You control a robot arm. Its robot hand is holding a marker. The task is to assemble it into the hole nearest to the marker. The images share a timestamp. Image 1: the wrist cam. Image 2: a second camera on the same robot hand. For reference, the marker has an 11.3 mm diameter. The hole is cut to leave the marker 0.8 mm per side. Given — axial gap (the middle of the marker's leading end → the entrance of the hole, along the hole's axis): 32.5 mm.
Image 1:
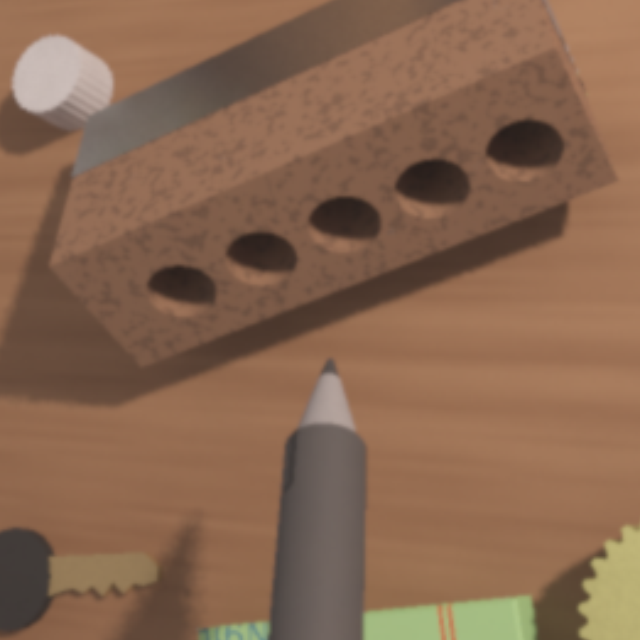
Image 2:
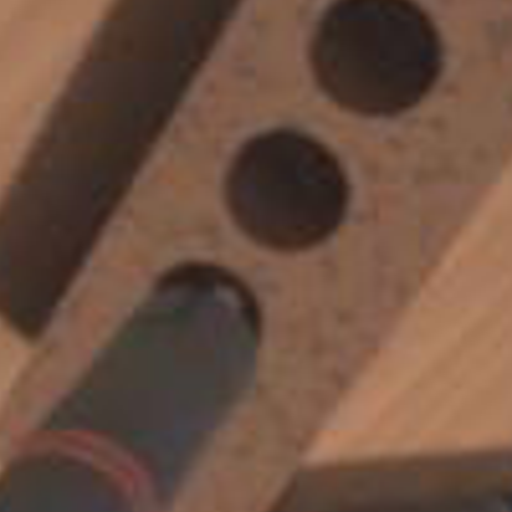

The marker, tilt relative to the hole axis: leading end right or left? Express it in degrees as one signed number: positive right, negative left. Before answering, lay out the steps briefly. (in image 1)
Leading end at (330, 360)
30 mm back along its center line: (320, 539)
If it were straight, that would be at (335, 539)
The difference has a component of 14.7 px left
At about 7.91 px/mm, that's 14.7 / 7.91 = 1.9 mm
Its back end leans asin(1.9 / 30) = 4° that way, so its leading end points right
So: 4
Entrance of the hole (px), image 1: (344, 224)
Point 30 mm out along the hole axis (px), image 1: (351, 354)
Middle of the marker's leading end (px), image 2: (231, 294)
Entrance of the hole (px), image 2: (285, 191)
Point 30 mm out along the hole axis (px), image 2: (201, 288)
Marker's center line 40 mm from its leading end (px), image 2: (111, 459)
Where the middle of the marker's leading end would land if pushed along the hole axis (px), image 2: (320, 188)
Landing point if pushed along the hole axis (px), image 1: (325, 219)
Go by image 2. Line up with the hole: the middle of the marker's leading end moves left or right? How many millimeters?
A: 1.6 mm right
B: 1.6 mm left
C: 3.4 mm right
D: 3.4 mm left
D
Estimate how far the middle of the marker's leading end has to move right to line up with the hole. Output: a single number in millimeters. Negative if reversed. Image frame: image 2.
-3.4
